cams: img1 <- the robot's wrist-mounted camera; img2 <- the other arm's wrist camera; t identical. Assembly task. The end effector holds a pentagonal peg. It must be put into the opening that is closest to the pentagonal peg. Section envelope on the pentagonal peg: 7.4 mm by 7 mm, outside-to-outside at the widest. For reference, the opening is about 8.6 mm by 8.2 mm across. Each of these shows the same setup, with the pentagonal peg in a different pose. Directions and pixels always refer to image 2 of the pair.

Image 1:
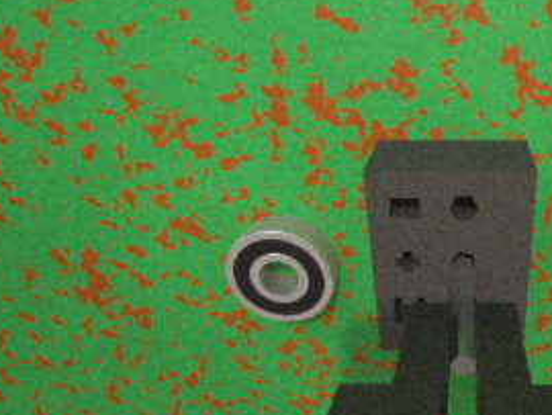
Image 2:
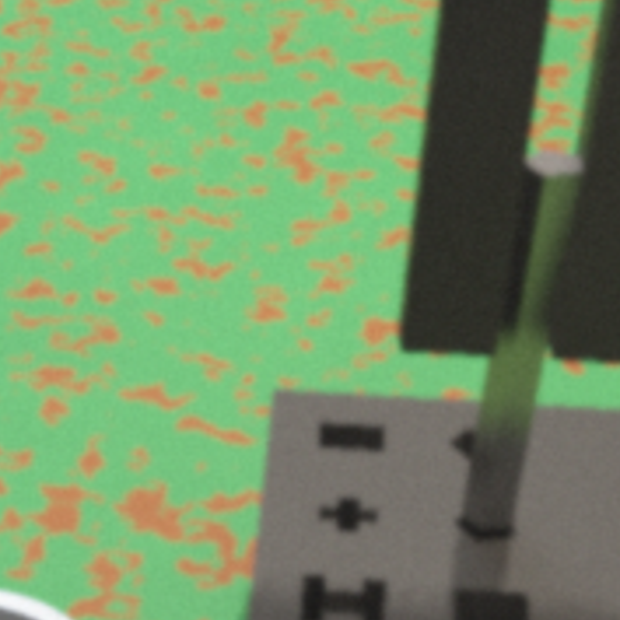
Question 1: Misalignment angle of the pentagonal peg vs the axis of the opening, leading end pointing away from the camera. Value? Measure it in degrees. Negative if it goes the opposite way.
0
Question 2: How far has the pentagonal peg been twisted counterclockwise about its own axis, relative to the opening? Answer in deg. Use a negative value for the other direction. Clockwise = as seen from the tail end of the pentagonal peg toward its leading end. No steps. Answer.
0
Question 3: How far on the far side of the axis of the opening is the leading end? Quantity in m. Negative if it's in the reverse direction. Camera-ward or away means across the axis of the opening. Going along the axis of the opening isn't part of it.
0.000

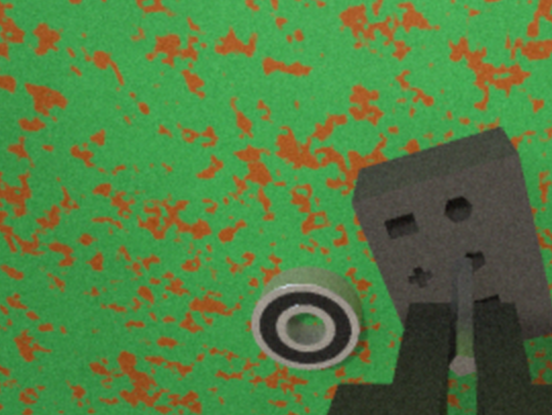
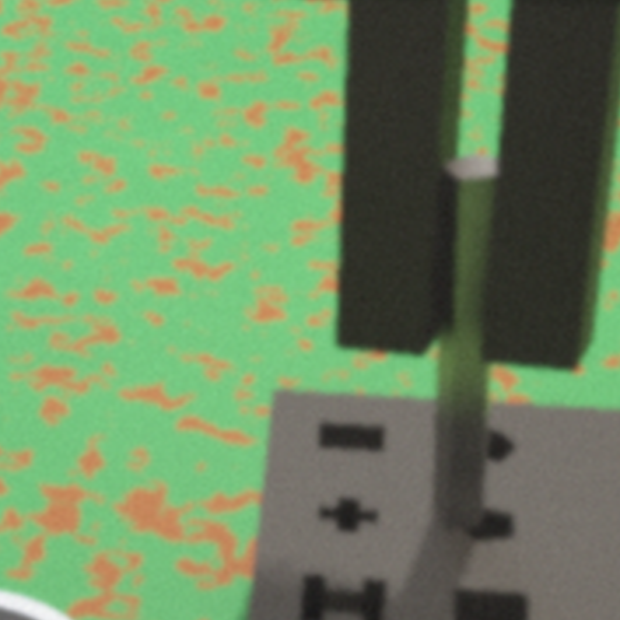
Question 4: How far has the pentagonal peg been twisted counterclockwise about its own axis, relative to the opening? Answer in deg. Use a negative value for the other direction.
-9
